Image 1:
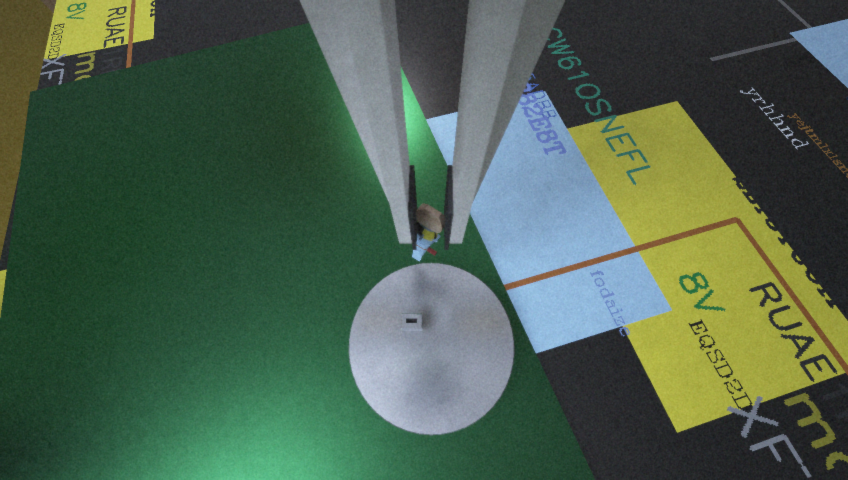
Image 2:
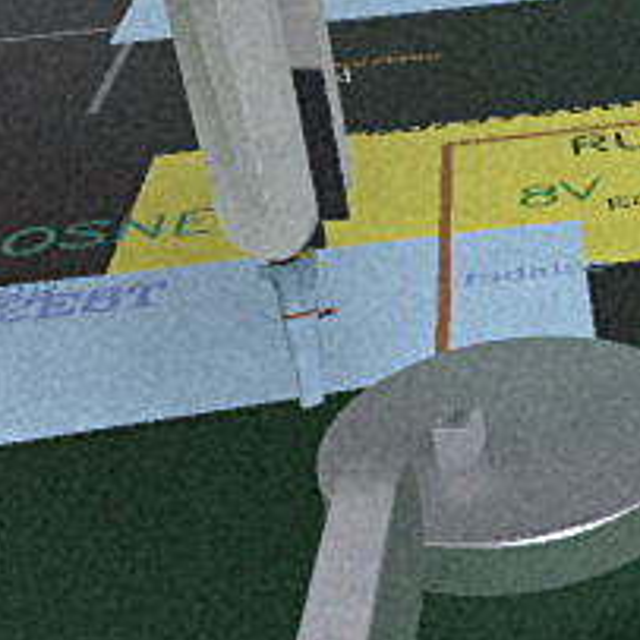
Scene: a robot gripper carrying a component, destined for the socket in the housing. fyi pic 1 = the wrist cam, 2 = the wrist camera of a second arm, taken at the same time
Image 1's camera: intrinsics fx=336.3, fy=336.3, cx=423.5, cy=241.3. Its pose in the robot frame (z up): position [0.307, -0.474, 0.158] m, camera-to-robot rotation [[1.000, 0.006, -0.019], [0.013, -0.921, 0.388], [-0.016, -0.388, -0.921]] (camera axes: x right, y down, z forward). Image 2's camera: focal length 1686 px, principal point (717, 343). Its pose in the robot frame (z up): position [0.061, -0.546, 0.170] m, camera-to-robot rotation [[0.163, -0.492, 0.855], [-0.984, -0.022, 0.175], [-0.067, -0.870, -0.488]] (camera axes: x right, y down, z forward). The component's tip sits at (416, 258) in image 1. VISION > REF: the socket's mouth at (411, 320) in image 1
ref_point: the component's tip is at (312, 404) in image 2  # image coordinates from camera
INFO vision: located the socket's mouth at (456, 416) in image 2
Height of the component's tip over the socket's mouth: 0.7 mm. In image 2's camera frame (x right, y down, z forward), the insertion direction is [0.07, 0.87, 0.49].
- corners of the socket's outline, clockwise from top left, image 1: (406, 318), (417, 318), (417, 322), (405, 322)
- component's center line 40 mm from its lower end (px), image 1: (431, 216)
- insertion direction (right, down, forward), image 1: [0.02, 0.39, 0.92]
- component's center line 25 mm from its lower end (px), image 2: (293, 270)
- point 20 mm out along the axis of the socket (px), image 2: (439, 315)
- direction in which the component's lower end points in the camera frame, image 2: [0.04, 0.94, 0.34]
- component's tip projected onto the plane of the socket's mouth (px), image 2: (312, 407)
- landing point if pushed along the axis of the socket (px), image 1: (416, 258)

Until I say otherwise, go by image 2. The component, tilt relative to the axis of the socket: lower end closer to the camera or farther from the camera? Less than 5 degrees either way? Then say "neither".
closer

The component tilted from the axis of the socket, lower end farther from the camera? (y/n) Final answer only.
no

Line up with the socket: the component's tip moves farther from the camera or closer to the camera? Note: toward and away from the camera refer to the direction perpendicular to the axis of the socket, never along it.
closer

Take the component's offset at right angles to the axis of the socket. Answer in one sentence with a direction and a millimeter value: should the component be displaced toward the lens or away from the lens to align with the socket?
It should be displaced 12.5 mm toward the lens.

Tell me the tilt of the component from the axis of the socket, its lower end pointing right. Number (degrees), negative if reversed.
-4

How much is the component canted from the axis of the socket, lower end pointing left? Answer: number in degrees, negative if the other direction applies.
4

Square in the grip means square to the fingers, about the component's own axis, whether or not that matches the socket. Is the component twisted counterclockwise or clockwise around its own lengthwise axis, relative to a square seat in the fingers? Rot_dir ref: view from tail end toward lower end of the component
clockwise

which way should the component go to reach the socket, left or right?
right

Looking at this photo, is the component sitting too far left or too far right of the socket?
It's sitting too far left.

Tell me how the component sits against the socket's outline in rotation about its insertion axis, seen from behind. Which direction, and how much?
Clockwise, 31 degrees

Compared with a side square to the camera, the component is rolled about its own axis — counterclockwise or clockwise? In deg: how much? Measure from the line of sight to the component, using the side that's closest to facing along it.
Unclear from this view: probably between 16 degrees clockwise and 46 degrees counterclockwise. A closer look or another angle would help.

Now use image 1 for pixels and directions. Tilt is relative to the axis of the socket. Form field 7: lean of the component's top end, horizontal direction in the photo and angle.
Right, 9°

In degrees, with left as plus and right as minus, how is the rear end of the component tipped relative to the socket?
-9°
